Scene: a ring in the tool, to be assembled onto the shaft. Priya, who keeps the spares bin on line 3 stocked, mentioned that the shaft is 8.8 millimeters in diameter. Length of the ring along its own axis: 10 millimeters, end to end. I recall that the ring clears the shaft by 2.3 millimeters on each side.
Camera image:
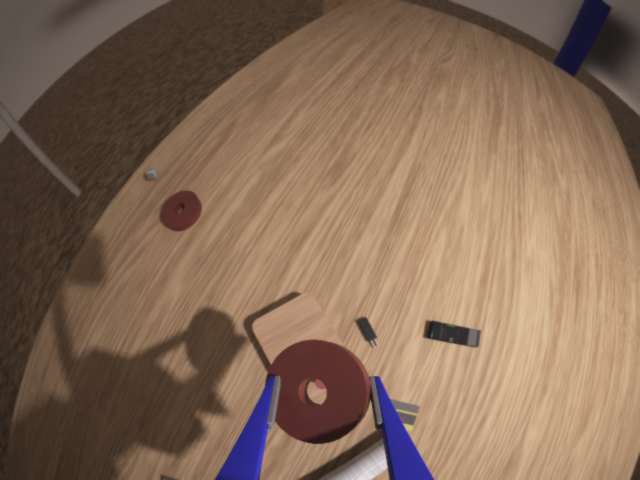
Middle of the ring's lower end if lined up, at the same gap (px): (320, 390)
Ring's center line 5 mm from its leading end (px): (316, 391)
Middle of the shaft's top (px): (321, 382)
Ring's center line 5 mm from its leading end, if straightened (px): (320, 391)
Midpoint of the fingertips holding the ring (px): (324, 380)
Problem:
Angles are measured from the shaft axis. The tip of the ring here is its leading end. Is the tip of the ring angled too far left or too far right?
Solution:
Too far right
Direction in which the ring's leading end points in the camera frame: [0.34, 0.40, 0.85]
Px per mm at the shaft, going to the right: 1.5
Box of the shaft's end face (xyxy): [315, 376, 328, 389]
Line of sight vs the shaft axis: 4°
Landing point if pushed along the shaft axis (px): (321, 382)
